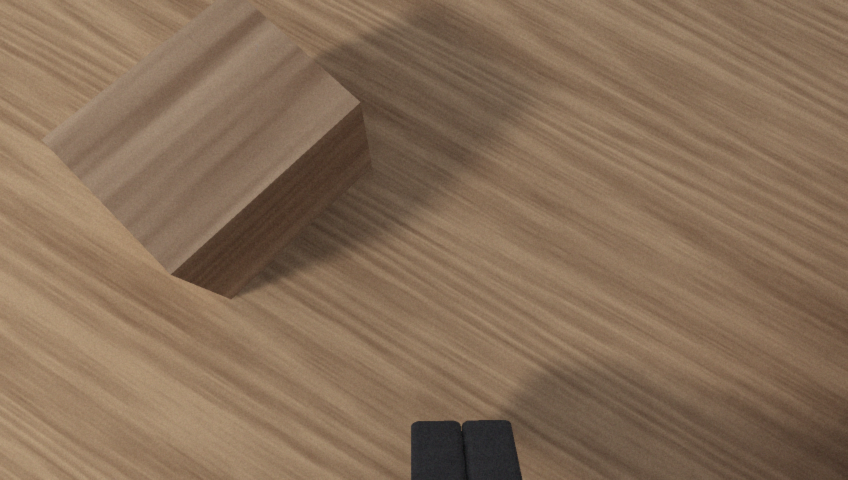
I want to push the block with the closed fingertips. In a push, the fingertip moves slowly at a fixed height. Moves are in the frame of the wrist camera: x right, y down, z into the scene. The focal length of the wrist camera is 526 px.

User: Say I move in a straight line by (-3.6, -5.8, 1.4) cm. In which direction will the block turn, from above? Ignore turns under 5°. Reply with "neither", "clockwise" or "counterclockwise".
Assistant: counterclockwise

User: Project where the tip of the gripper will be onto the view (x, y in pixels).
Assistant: (294, 162)

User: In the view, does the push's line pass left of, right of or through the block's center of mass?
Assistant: Right of it

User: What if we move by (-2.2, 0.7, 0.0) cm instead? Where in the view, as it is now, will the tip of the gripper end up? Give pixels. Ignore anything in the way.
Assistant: (348, 478)
